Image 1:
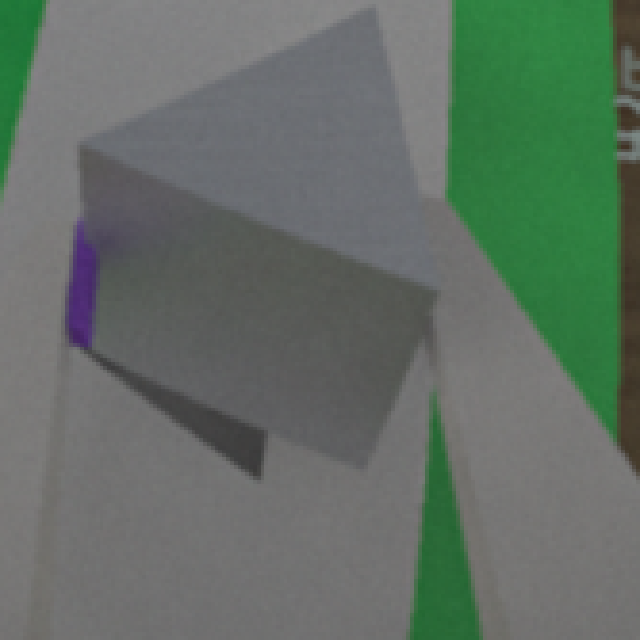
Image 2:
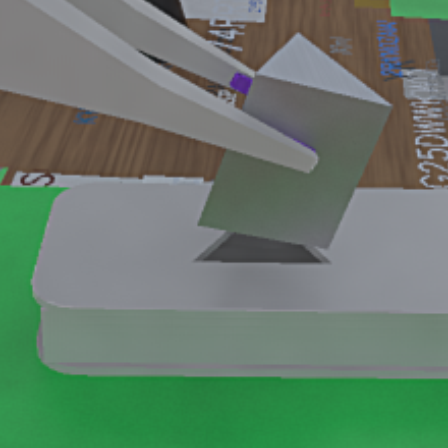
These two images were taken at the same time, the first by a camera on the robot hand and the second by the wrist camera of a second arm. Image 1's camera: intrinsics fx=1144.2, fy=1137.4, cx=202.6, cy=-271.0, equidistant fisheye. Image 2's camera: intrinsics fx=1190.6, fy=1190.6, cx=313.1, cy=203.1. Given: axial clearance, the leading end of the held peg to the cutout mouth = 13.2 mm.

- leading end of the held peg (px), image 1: [261, 348]
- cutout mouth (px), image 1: [198, 342]
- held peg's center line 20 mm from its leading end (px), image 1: [276, 267]
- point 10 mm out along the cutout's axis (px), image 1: [198, 329]
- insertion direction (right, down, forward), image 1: [0.00, 0.66, 0.75]
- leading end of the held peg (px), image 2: [256, 214]
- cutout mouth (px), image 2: [262, 241]
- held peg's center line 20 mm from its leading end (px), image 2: [282, 150]
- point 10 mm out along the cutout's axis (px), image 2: [263, 209]
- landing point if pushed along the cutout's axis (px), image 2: [255, 257]
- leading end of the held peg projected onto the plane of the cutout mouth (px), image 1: [257, 364]

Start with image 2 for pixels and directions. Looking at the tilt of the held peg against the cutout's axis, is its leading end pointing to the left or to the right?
left

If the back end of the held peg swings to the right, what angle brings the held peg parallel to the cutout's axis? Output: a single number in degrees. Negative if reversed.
-18

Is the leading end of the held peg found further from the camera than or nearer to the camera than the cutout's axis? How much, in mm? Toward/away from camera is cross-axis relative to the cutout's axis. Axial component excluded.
nearer, 8.2 mm

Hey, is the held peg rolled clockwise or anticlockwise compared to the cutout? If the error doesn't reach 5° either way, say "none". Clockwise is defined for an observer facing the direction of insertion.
anticlockwise

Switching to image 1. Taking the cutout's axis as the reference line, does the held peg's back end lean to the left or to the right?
right

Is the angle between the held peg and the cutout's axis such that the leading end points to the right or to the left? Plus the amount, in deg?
left, 2°
